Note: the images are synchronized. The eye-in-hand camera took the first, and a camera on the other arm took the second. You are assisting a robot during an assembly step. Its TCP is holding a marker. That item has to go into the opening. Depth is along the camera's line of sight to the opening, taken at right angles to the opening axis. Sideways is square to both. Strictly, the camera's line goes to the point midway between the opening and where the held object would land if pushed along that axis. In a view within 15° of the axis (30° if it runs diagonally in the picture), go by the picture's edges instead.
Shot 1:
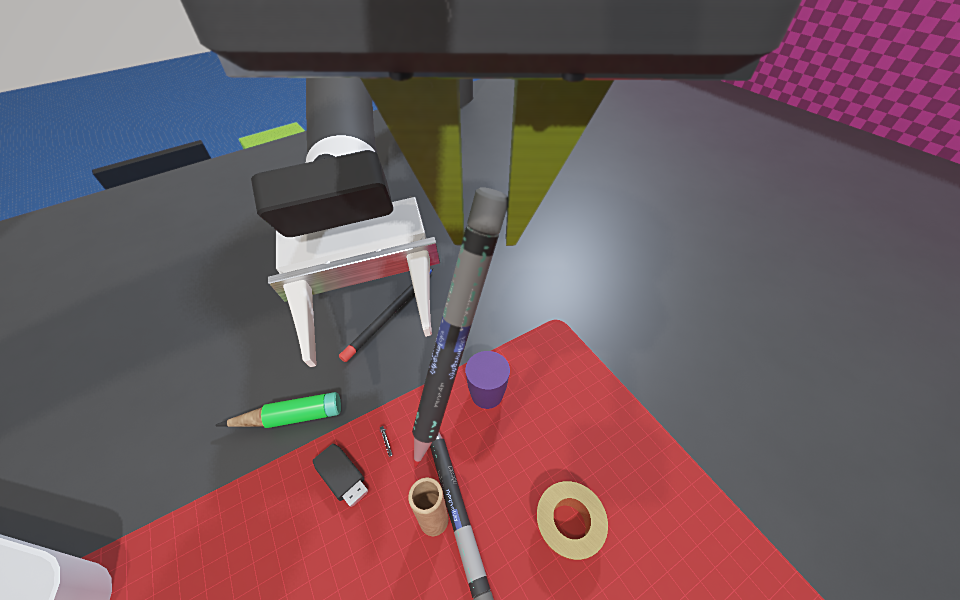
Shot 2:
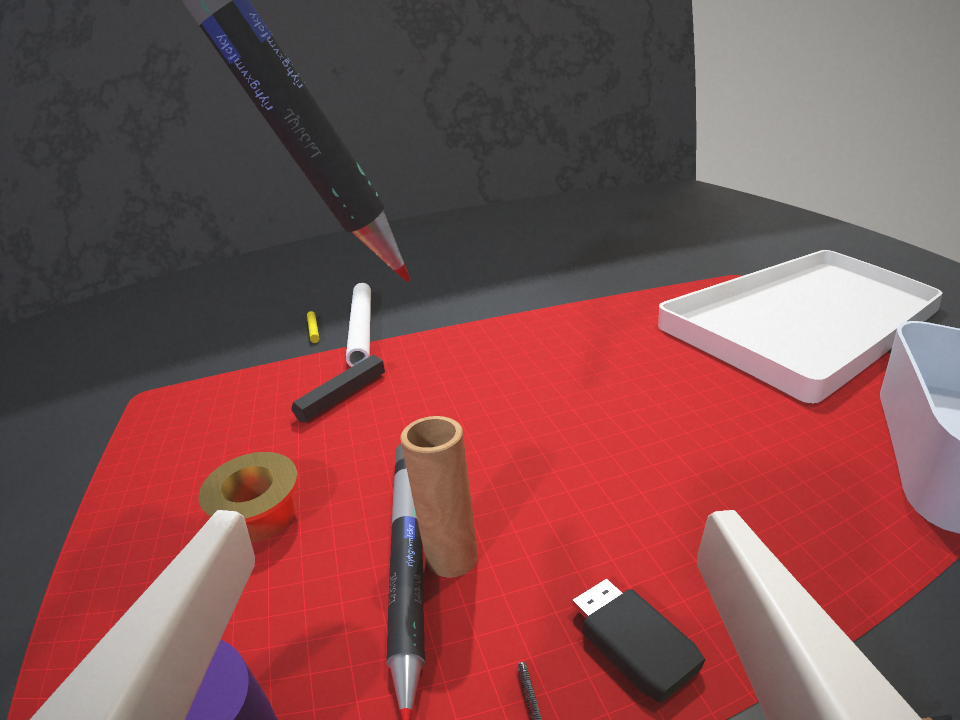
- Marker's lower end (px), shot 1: (415, 466)
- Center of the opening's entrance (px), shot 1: (425, 495)
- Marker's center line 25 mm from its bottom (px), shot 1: (426, 427)
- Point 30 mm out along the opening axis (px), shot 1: (419, 477)
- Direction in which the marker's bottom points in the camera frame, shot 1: [-0.26, 0.86, 0.44]
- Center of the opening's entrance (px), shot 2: (431, 432)
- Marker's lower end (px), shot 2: (408, 280)
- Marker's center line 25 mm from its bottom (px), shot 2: (357, 206)
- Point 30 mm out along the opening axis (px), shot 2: (417, 341)
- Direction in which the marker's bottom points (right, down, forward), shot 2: [0.42, 0.62, 0.66]
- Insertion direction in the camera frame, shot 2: [0.09, 0.88, 0.48]
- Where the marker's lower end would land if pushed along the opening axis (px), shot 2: (431, 431)
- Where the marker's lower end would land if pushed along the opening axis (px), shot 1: (425, 496)

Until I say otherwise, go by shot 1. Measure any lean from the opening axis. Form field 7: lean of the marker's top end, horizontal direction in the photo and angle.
Right, 23.0°

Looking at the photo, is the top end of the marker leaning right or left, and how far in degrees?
Right, 23.0°

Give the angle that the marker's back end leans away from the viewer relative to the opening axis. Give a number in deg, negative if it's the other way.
+13.7

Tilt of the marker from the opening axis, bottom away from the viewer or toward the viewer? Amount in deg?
13.7 deg toward

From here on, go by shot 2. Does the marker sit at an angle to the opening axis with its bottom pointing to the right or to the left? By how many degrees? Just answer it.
22.8 deg right

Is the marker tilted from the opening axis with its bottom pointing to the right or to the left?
Right
